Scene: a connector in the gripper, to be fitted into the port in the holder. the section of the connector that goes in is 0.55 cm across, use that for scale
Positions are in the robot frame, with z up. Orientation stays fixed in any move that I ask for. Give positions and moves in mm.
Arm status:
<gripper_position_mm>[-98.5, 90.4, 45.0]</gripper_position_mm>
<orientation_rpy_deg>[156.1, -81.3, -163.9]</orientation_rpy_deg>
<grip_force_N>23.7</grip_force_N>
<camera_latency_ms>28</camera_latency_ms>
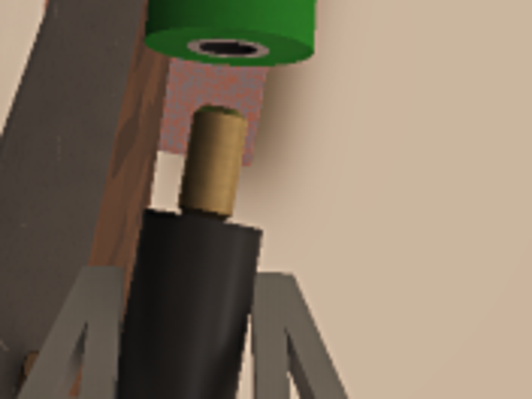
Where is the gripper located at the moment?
[-98.5, 90.4, 45.0]
